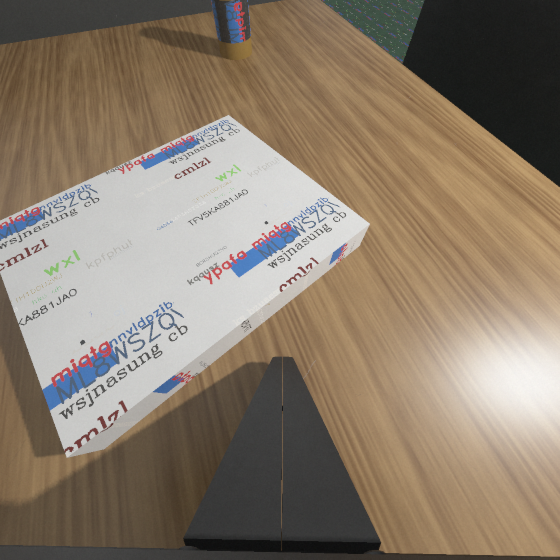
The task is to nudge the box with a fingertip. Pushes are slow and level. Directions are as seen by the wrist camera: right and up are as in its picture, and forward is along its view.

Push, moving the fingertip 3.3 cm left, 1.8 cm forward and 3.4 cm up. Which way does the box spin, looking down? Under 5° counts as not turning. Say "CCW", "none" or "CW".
none

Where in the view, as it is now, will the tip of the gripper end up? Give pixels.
[225, 291]
